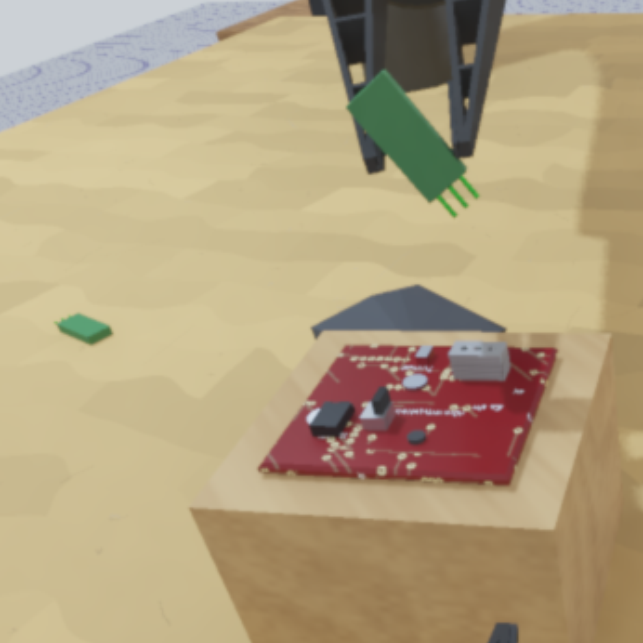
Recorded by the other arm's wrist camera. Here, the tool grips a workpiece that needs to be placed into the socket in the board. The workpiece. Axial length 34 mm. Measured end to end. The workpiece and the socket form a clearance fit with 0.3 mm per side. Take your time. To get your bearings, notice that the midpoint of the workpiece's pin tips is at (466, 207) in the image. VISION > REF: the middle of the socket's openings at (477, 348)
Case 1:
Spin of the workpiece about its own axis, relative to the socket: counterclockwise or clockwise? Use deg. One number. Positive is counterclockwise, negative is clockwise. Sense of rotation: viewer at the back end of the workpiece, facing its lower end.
15

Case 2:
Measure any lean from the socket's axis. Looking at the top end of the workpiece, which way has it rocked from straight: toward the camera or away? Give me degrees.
Away from the camera, 12°

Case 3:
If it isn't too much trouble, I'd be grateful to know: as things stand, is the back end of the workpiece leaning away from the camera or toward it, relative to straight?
Away

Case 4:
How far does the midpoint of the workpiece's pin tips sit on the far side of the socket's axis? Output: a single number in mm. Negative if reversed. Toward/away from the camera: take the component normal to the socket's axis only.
9.3

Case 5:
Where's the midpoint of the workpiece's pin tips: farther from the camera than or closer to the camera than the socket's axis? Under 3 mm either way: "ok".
farther

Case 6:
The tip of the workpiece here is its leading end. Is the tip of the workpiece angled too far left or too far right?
Too far right

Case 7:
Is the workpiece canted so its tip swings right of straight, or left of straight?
Right

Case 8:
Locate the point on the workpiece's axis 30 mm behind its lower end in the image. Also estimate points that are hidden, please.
(376, 102)

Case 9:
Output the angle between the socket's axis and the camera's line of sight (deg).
60°

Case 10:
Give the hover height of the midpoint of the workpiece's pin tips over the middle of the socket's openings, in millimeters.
32.6 mm

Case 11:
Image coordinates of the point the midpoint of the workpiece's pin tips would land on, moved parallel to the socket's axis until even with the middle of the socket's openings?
(487, 328)

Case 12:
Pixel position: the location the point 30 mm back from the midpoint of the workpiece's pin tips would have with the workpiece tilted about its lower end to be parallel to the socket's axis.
(444, 73)

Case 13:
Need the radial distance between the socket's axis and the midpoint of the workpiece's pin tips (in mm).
9.9 mm
